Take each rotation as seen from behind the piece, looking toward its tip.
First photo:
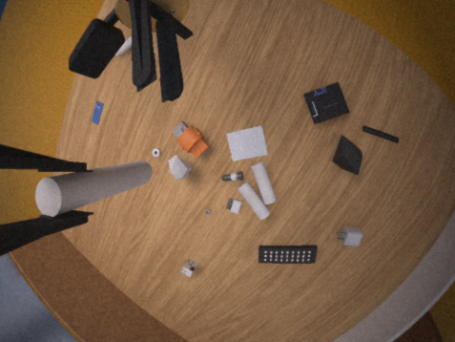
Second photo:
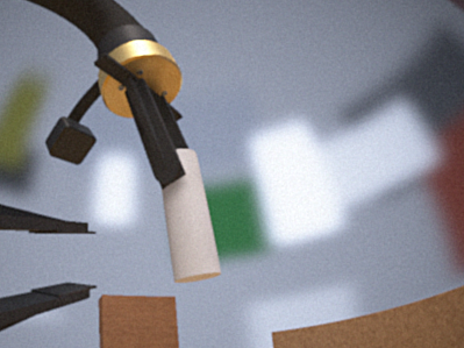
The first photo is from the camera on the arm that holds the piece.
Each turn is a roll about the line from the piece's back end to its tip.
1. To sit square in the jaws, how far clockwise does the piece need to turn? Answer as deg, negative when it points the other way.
21
